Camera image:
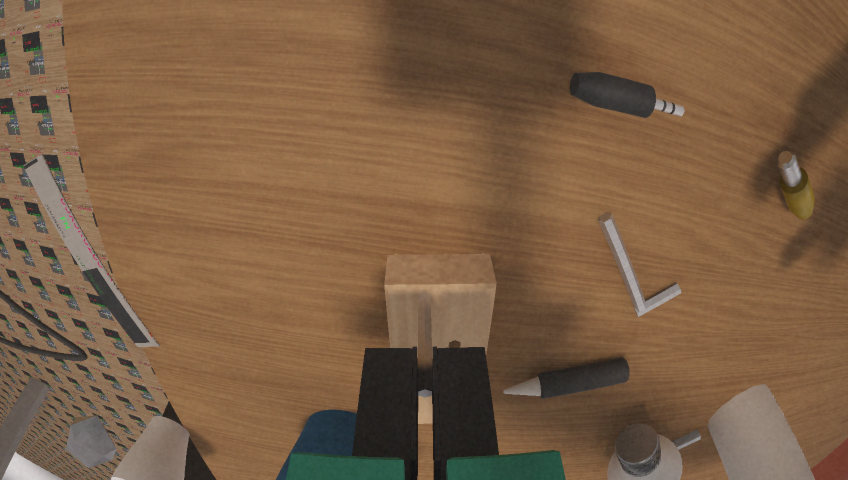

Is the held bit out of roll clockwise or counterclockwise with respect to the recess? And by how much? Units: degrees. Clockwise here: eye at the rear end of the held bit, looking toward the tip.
Can't tell exactly from this view: somewhere between 18 deg clockwise and 12 deg counterclockwise. A closer look or another angle would help.

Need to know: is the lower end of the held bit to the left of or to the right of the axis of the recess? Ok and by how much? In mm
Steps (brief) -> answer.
Tip at [424, 296], recess at [454, 344]
Gap along the axis ≈ 0.1 mm
Pushed straight in, it lands at [424, 296]
Its miss has a component of 27.7 px left
Scale that way ≈ 2.99 px/mm
Offset = 27.7 / 2.99 = 9.3 mm
=> Left, 9.3 mm

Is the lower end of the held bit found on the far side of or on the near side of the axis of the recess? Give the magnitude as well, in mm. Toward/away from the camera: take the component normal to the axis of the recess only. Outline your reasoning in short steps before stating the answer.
Tip at [424, 296], recess at [454, 344]
Gap along the axis ≈ 0.1 mm
Pushed straight in, it lands at [424, 296]
Its miss has a component of 49.9 px to the near side
Scale that way ≈ 2.07 px/mm
Offset = 49.9 / 2.07 = 24.1 mm
=> Near side, 24.1 mm

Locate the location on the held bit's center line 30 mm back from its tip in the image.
[425, 372]

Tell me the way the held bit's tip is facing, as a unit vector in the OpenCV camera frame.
[0.01, -0.56, 0.83]

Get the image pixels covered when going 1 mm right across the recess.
2.8

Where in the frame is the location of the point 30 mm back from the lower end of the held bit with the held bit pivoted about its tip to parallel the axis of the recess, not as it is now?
[425, 372]
